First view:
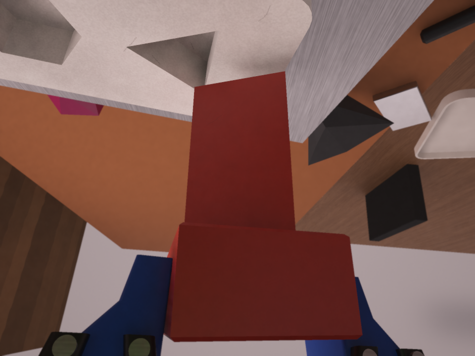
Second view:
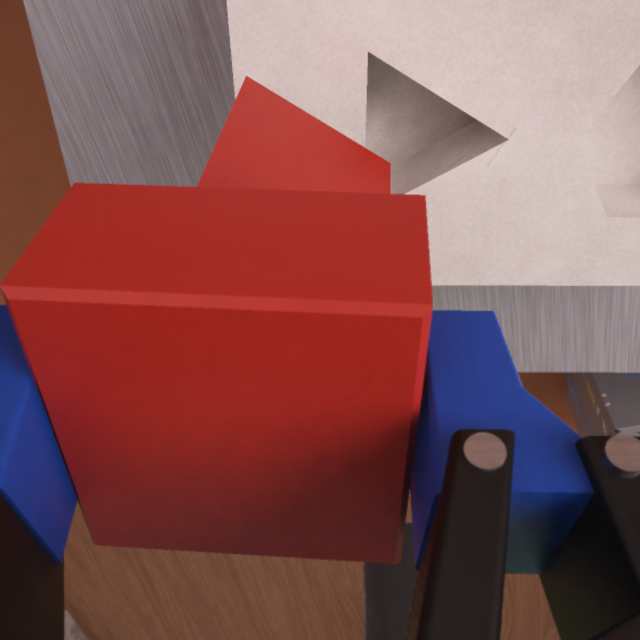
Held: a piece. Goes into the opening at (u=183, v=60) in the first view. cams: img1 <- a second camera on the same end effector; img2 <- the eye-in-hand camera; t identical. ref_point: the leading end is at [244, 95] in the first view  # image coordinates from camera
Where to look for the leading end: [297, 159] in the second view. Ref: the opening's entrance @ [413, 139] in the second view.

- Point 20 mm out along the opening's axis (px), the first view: [176, 102]
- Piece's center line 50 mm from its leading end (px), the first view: [245, 217]
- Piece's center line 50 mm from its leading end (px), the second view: [267, 291]
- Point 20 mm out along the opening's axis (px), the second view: [420, 177]
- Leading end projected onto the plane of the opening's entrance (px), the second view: [300, 140]
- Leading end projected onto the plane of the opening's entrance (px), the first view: [246, 74]
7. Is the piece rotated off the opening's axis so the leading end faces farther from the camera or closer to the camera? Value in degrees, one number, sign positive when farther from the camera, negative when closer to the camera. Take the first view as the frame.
1.0
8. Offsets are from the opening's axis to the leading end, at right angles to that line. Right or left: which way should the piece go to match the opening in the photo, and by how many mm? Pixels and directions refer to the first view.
Left, 25.5 mm
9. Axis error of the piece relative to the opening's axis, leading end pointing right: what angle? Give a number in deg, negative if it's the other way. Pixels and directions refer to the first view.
-3.2
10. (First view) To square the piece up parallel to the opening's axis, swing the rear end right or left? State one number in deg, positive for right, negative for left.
-3.2
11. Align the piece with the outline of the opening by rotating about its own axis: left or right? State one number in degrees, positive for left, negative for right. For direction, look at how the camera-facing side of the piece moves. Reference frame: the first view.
0.6
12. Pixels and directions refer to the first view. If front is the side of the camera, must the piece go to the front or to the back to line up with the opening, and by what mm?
To the front, 2.5 mm.
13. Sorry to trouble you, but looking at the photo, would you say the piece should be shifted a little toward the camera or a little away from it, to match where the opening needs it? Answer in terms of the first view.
toward
